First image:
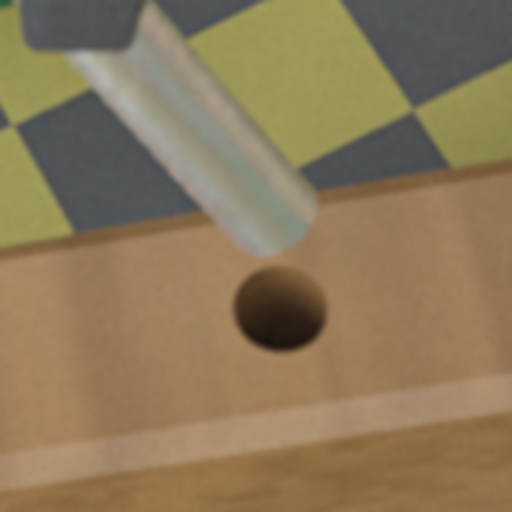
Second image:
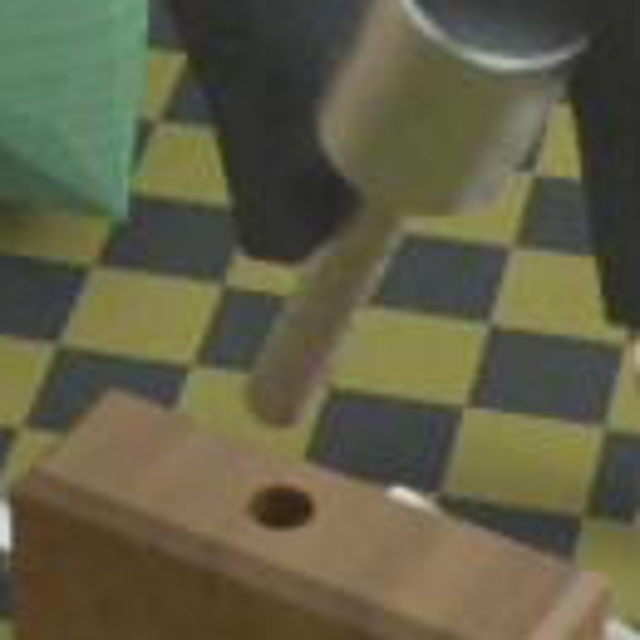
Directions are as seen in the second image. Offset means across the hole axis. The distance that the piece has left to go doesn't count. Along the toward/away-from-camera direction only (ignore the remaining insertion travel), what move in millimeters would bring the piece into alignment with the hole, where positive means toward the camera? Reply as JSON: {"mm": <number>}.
{"mm": -0.9}
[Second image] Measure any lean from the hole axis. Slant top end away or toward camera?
away
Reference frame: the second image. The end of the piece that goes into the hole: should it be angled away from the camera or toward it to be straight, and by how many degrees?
Toward the camera, 27.1°
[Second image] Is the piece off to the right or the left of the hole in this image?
The left
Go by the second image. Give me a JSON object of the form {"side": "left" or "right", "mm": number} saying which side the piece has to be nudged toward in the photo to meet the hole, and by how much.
{"side": "right", "mm": 0.8}
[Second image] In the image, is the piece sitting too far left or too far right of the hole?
Left
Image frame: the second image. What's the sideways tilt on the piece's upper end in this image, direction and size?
Right, 11.5°
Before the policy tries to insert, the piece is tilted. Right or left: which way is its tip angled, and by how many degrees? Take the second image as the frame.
Left, 11.5 degrees
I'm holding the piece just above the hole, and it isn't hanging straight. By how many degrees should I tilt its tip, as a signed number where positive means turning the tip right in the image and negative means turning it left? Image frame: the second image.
11.5°
